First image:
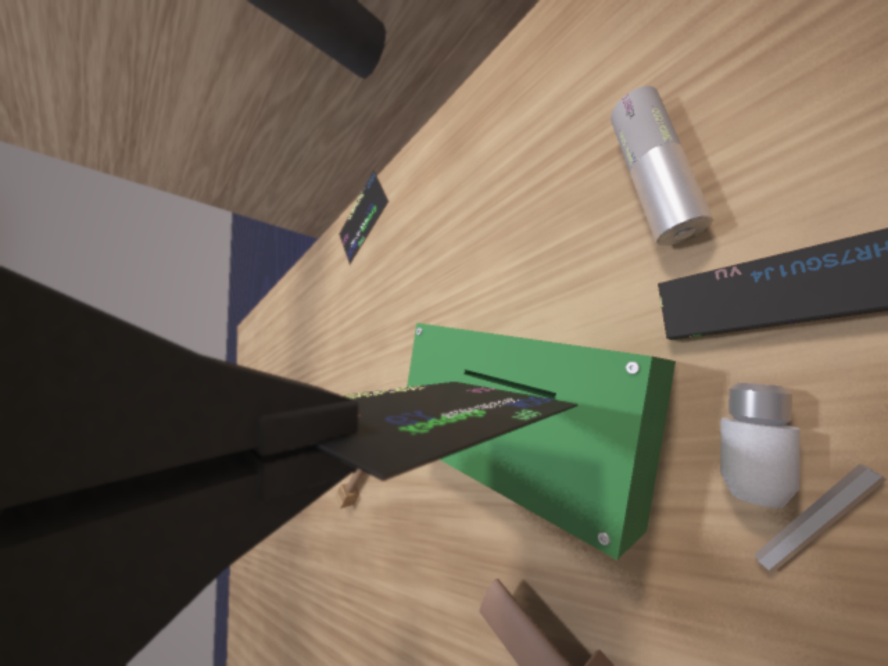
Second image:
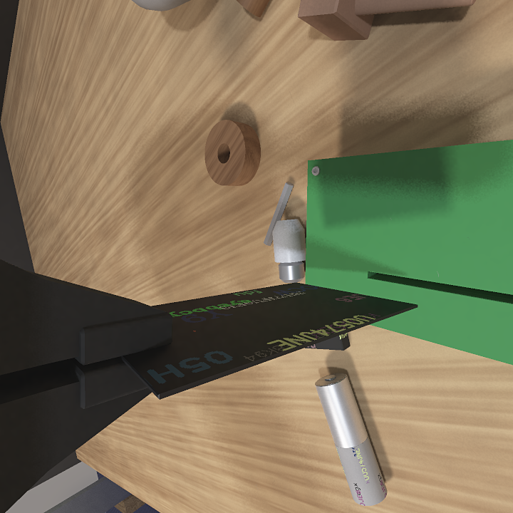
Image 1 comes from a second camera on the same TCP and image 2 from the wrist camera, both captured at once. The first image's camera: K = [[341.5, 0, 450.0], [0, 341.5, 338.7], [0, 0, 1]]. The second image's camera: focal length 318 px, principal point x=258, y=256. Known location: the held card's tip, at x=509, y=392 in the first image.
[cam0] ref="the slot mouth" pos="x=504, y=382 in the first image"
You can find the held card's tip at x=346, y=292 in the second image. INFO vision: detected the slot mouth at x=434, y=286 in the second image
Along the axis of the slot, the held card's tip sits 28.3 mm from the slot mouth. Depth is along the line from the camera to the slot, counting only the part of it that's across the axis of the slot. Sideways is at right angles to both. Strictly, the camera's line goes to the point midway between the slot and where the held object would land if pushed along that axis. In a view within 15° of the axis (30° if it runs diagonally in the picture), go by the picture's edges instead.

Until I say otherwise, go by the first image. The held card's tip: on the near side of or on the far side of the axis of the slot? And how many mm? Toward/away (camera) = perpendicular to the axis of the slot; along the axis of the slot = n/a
Near side, 23 mm
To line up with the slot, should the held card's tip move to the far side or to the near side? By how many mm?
Far side, 23 mm
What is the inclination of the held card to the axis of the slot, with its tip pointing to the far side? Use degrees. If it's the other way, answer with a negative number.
6
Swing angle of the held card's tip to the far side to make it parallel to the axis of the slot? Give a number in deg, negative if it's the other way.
-6
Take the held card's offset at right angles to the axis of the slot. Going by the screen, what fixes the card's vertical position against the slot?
Bring it higher
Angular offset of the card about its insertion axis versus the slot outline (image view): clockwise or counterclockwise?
counterclockwise
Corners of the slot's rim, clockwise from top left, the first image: x=464, y=369, x=556, y=392, x=555, y=400, x=463, y=374
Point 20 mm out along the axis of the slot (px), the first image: x=478, y=382
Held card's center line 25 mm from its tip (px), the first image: x=472, y=399
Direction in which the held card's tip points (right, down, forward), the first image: [0.63, 0.02, 0.78]
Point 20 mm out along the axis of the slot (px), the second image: x=417, y=297
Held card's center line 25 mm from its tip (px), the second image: x=302, y=302
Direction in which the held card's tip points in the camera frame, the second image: [0.77, -0.06, 0.63]
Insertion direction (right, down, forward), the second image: [0.70, -0.14, 0.71]
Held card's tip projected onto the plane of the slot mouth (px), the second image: x=378, y=279
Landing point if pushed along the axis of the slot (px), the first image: x=545, y=391
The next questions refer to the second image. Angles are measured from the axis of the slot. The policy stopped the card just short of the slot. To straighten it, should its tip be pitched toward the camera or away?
Its tip should be pitched away from the camera.
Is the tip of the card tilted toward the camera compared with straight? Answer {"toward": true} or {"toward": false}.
{"toward": true}
